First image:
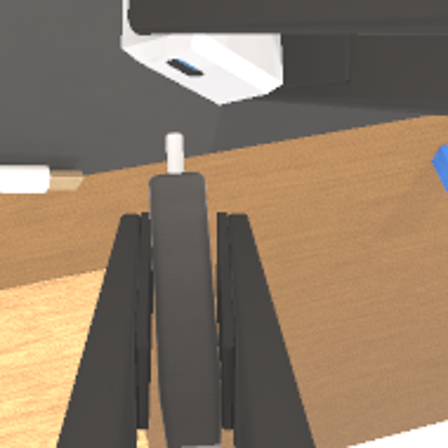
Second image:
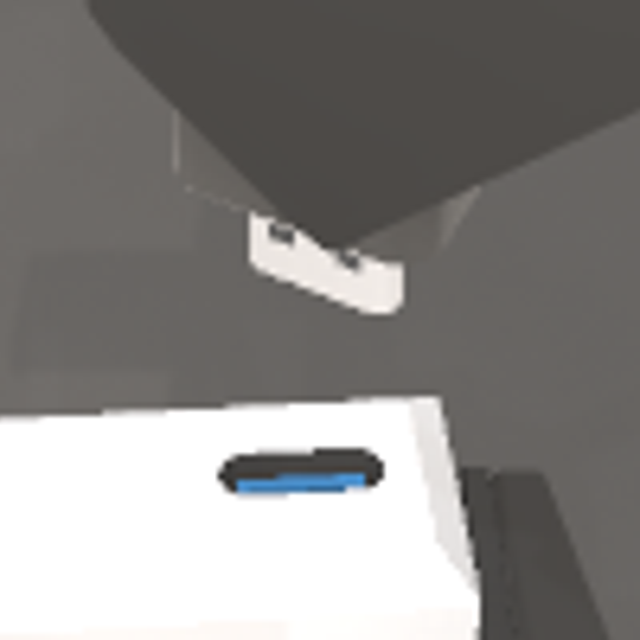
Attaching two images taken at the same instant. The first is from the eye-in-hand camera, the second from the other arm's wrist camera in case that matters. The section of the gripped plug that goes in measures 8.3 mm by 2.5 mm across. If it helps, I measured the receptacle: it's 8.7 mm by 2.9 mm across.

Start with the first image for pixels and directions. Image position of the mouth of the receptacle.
(185, 68)
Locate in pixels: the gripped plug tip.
(174, 140)
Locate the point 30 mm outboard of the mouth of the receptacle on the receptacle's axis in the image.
(186, 262)
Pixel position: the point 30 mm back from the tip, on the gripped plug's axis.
(188, 351)
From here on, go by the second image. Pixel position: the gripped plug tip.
(324, 278)
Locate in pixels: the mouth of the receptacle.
(301, 471)
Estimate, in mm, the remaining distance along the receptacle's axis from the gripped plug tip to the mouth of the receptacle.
12.0 mm
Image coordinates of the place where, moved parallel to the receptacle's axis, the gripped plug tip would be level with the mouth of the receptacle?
(317, 449)
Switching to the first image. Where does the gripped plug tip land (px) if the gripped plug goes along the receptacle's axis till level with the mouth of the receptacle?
(174, 68)
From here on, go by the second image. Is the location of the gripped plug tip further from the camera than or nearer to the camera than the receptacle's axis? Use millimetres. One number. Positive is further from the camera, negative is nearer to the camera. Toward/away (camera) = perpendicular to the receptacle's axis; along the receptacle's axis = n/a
+1.6
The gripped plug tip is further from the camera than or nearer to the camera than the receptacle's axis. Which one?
Further
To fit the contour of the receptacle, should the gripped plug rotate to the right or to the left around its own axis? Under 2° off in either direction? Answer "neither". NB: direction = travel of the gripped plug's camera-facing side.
Right
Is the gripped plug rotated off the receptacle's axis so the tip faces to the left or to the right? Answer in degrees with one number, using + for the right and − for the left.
+1
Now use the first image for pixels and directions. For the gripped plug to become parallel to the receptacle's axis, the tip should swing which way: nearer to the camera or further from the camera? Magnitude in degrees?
Nearer, 1°
